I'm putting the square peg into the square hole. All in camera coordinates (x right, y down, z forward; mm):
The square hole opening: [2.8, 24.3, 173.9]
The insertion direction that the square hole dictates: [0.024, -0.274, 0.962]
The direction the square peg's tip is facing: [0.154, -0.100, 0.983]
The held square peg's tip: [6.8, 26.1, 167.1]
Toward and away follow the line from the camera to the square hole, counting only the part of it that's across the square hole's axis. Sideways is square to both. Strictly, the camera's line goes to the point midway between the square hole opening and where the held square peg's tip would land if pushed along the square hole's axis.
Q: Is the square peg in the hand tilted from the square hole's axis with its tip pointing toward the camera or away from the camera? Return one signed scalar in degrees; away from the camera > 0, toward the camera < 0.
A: 10

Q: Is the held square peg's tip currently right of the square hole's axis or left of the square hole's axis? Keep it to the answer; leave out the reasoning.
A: right

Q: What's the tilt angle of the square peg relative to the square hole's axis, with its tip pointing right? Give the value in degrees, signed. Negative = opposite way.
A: 7

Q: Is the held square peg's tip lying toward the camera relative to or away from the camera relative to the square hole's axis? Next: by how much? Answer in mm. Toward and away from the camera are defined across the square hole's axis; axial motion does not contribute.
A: 0 mm
